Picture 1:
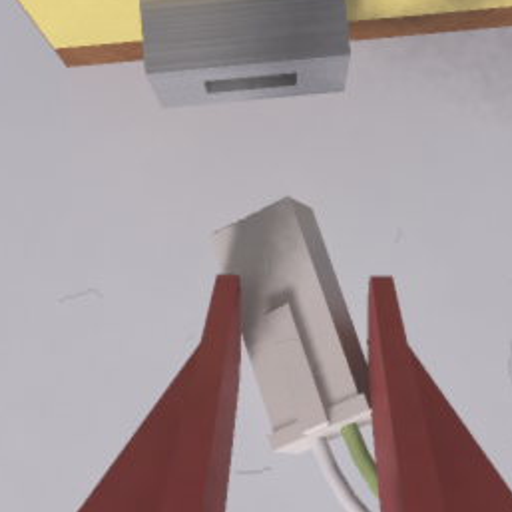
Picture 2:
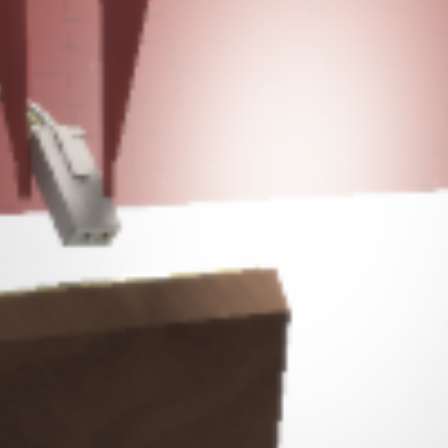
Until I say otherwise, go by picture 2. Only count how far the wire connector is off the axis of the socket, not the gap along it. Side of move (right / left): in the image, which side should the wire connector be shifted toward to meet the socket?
Left
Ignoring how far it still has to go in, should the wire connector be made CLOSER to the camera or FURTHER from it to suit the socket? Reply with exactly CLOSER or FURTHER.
FURTHER
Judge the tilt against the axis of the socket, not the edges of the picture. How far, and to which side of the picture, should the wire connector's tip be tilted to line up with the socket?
11° to the left
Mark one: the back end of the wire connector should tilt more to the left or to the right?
right
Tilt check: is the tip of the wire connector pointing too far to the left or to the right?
right
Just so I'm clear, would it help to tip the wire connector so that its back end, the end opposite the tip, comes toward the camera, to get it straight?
No
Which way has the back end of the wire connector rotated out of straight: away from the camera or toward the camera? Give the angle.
Toward the camera, 16°
